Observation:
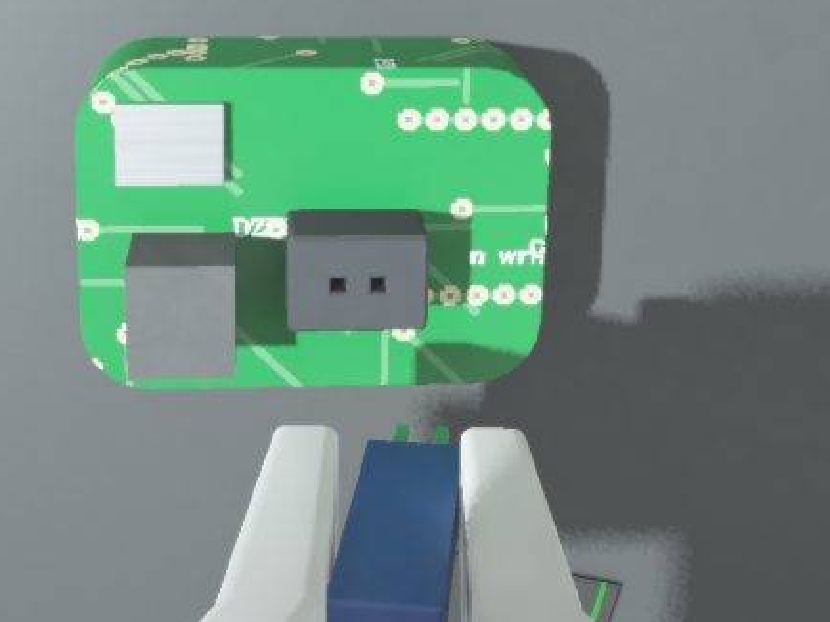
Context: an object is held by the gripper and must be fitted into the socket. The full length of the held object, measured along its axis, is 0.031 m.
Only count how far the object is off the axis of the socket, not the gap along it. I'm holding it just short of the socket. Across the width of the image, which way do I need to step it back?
To the left.
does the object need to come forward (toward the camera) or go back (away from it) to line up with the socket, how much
forward, 14.0 mm
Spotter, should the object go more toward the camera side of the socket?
Yes
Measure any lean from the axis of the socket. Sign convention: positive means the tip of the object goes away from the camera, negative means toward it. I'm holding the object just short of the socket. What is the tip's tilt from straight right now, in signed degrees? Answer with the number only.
4.2
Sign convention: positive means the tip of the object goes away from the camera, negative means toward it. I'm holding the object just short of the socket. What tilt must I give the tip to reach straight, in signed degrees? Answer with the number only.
-4.2
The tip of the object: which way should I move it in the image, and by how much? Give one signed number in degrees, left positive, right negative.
11.2°
